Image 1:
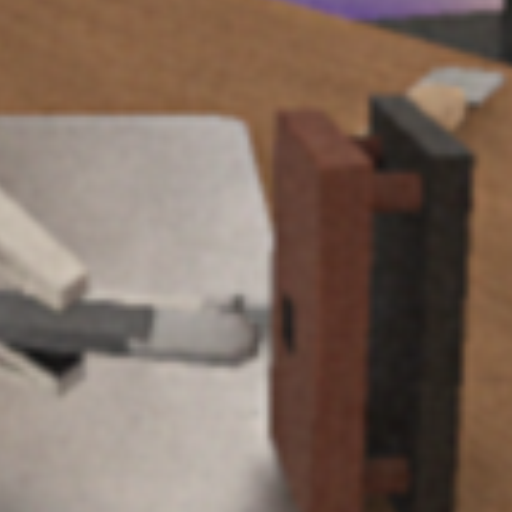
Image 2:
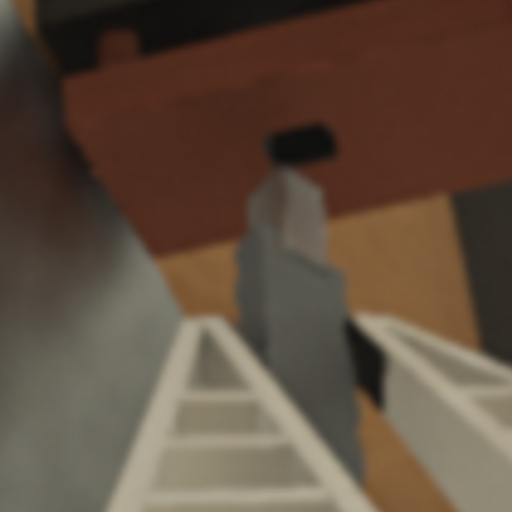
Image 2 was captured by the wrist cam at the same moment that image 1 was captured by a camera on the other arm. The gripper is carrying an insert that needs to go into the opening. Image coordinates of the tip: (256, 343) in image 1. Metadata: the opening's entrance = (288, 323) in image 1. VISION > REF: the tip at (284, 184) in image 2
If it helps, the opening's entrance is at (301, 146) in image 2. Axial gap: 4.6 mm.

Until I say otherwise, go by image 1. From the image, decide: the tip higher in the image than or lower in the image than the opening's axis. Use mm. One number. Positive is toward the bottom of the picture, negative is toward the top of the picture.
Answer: 2.5
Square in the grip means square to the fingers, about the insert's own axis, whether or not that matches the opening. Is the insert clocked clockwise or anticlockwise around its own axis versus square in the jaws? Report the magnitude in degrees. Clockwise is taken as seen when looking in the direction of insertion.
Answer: Hard to tell from this view: somewhere between 43° clockwise and 14° clockwise. A closer look or another angle would help.
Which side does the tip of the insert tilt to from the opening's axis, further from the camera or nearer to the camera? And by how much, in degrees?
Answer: 20° nearer
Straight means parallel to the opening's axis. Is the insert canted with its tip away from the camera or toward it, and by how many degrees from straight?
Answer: Tip toward the camera, 20°
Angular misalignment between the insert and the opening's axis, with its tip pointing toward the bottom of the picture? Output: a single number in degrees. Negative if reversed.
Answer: 9
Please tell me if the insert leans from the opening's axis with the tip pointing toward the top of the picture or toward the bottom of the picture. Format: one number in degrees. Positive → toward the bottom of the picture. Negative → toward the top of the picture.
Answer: 9
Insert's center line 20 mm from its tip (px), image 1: (121, 330)
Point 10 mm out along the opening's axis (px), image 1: (219, 327)
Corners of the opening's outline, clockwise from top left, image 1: (284, 289), (294, 307), (292, 359), (282, 339)
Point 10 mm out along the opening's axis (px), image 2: (312, 218)
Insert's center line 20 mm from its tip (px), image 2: (292, 292)
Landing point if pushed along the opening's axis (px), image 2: (279, 151)
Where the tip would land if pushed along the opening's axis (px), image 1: (287, 341)
